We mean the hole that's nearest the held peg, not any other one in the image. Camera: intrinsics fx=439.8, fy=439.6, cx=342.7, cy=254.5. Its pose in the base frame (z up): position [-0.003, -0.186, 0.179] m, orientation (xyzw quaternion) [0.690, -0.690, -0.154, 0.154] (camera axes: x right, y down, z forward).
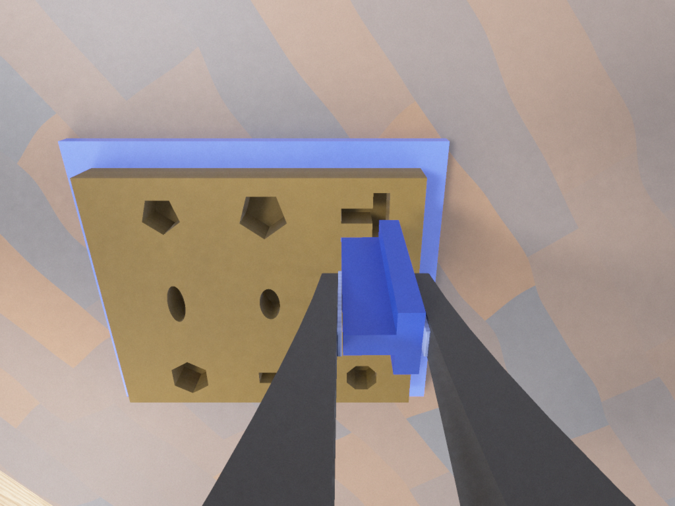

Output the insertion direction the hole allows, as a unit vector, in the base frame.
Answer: [0.00, 0.00, -1.00]
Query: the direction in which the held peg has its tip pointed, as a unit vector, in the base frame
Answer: [0.07, 0.01, -1.00]
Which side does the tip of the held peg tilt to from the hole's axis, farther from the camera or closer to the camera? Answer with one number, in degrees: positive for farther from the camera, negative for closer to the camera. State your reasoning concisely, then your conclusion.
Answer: If it were straight, the held peg would be seen about 24° from end-on
It's seen about 28° from end-on
Its rear end leans 28 - 24 = 4° farther from the camera, so its tip points closer to the camera
Answer: -4
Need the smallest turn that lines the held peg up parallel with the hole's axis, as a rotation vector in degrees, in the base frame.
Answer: [-1, 4, 0]
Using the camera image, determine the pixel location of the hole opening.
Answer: (365, 216)
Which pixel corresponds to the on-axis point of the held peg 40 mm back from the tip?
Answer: (379, 322)
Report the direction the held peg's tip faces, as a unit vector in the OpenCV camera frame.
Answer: [-0.01, -0.49, 0.87]
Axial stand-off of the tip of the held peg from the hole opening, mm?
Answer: 27.7 mm
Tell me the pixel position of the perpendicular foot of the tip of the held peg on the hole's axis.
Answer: (369, 245)
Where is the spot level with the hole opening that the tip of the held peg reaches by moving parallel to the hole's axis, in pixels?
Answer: (365, 215)
